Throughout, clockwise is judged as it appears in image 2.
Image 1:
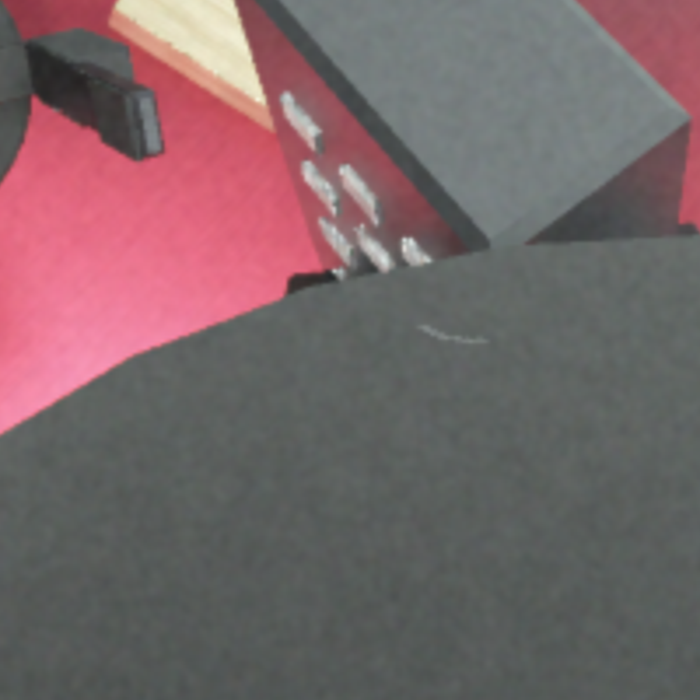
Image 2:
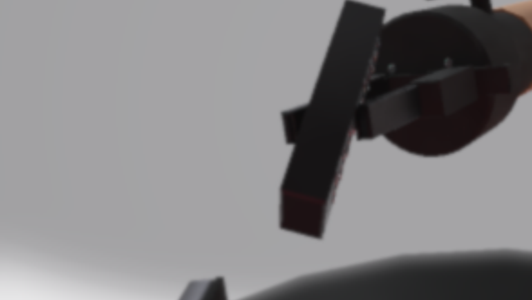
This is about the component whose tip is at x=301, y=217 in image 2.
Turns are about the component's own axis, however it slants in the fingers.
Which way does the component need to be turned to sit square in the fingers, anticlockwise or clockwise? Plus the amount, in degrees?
anticlockwise, 31 degrees

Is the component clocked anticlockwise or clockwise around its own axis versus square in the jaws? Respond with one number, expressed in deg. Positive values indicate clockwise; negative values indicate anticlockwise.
+31

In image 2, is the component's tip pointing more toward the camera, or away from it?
toward
